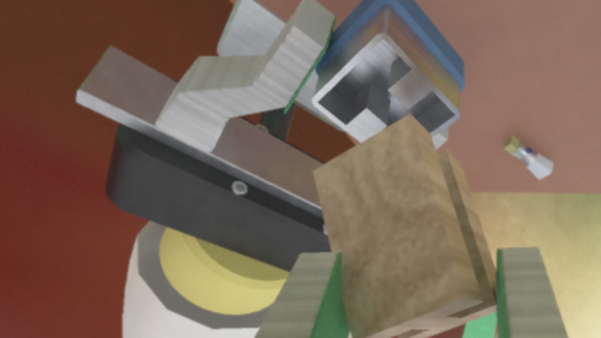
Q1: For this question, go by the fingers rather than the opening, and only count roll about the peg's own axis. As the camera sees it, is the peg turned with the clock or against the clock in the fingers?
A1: against
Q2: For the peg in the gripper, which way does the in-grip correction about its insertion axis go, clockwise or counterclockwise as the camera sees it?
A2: clockwise
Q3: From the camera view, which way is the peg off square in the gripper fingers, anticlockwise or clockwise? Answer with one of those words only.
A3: anticlockwise
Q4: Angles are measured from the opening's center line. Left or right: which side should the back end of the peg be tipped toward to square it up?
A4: Left
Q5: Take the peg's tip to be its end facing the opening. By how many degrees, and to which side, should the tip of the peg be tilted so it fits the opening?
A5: 19° to the right
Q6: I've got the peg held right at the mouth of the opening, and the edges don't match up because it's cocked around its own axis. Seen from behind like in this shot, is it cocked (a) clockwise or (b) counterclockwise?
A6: a
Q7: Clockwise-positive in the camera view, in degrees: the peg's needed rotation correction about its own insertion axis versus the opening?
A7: -12°
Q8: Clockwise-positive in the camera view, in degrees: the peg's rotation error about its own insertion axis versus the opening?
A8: 12°
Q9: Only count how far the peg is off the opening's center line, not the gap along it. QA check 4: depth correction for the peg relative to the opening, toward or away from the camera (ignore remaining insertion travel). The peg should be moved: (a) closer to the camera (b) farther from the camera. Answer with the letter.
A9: b
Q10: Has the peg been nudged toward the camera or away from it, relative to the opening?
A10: Toward it
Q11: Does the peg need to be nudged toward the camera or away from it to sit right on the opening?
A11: Away from it
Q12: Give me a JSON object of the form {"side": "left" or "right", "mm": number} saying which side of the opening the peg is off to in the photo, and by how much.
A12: {"side": "right", "mm": 3}
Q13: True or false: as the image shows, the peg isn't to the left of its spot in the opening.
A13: True
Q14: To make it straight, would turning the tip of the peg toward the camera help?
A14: No
